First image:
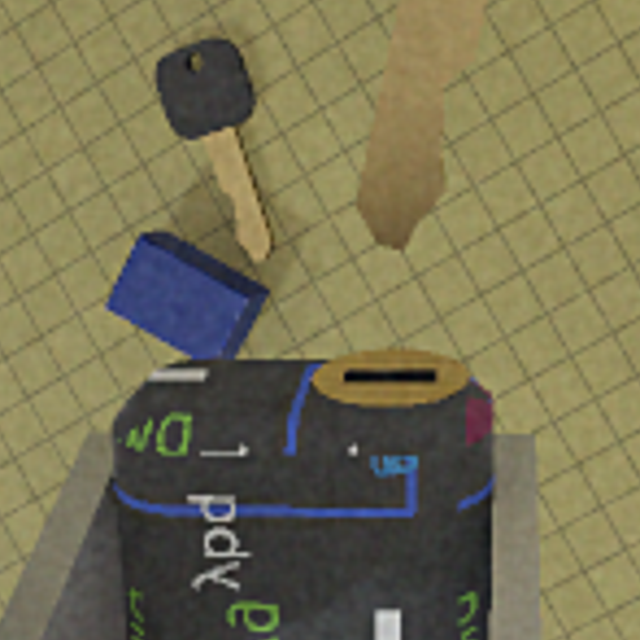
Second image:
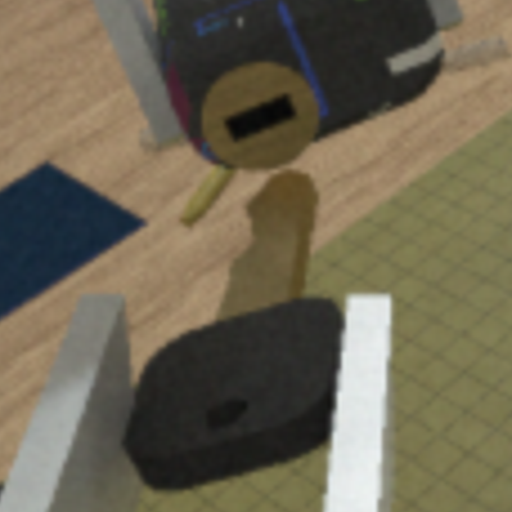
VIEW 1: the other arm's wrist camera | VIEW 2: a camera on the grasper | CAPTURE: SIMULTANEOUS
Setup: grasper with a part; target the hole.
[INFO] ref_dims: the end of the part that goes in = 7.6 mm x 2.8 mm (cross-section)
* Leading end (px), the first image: (392, 243)
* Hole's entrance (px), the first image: (390, 376)
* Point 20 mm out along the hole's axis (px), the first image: (385, 148)
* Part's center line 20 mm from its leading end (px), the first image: (443, 18)
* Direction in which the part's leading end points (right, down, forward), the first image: [-0.23, 0.93, 0.28]
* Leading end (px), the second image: (284, 182)
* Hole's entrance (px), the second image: (260, 117)
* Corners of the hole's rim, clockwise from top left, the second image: (222, 119), (287, 92), (298, 116), (233, 143)
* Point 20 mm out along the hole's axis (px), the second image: (281, 185)
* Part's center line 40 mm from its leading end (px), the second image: (240, 396)
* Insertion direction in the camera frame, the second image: [-0.20, -0.37, 0.91]
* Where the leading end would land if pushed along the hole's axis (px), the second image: (273, 147)
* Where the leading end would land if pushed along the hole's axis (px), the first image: (394, 360)
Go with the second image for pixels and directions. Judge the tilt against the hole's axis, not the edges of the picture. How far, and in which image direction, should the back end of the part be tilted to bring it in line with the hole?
13° to the right
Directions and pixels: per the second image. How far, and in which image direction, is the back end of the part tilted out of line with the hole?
13° to the left
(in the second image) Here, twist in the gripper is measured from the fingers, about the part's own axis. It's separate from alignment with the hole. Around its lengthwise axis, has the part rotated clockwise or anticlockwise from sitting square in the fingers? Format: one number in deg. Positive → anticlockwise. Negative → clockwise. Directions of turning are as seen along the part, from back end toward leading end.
20
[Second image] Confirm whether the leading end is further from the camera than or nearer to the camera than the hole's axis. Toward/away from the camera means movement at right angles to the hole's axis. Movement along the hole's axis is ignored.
Further
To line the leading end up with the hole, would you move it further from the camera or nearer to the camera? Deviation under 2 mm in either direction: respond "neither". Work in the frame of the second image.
Nearer
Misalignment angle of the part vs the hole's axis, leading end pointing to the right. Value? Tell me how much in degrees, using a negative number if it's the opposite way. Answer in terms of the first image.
-13
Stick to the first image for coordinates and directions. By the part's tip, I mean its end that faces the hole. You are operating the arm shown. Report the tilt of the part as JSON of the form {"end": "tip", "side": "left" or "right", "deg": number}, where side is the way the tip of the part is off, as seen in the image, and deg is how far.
{"end": "tip", "side": "left", "deg": 13}
